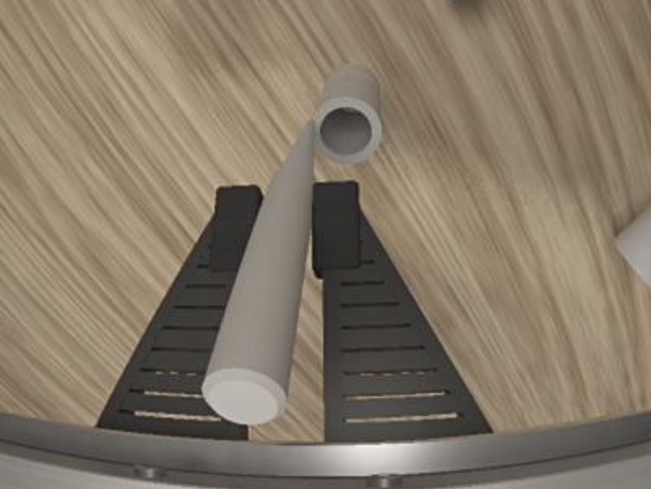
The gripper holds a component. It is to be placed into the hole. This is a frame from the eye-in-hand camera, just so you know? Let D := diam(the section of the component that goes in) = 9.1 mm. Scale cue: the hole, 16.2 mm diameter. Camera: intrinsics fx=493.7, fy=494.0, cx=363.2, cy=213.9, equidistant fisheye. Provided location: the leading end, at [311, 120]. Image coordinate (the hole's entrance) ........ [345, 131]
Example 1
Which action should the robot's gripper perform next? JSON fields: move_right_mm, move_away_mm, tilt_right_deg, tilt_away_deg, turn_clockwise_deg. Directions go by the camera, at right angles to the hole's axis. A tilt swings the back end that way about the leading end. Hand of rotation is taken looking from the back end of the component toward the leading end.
{"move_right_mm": 11.3, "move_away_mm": 0.8, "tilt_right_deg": -2, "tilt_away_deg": 1, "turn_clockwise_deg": 0}
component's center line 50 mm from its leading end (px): [291, 193]
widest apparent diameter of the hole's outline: 52 px
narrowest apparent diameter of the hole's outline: 48 px
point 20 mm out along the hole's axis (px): [342, 157]
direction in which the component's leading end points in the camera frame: [-0.01, -0.48, 0.88]
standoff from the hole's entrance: 0.2 mm
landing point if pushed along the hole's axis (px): [311, 120]
